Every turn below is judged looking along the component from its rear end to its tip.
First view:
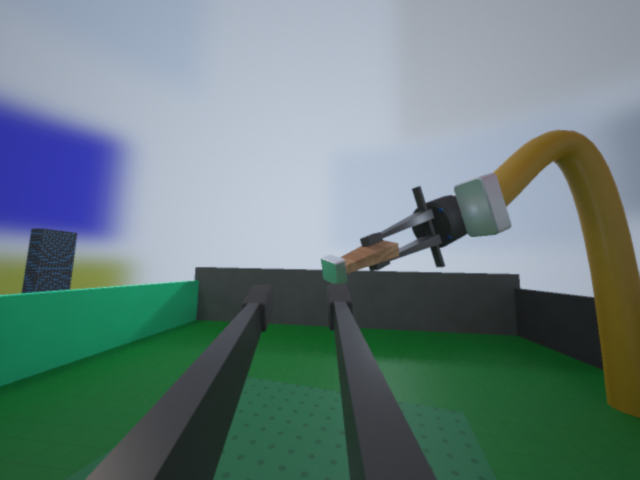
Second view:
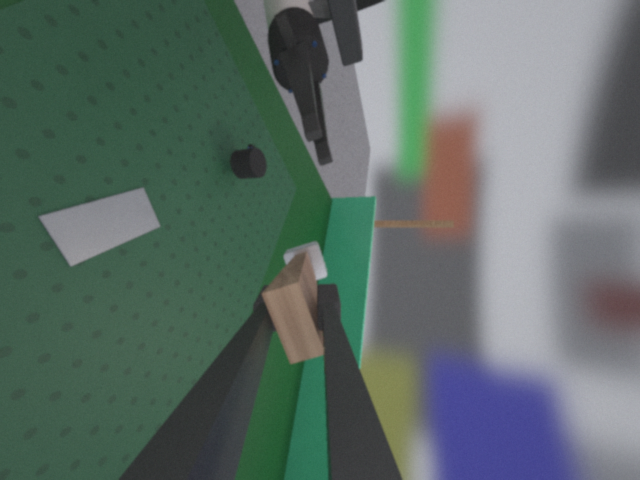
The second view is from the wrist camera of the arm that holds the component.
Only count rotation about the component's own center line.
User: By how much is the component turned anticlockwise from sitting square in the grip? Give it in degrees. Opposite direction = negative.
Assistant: +17

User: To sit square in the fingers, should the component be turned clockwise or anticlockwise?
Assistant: Clockwise
